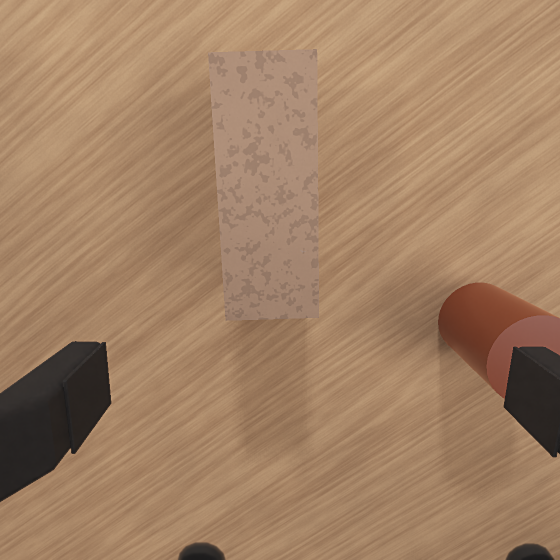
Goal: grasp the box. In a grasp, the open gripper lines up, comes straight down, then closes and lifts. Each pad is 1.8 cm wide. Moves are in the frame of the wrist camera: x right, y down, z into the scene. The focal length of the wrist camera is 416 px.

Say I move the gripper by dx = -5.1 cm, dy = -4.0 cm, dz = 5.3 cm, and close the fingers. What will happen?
A finger hits the box on the way in.

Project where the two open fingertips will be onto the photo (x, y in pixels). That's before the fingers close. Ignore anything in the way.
(35, 240) and (305, 244)

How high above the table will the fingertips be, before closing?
3.7 cm

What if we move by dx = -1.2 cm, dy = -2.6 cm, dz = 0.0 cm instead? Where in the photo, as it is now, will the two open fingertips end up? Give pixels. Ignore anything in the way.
(64, 276) and (463, 281)

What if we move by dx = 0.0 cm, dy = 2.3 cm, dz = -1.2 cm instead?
(87, 485) and (536, 488)
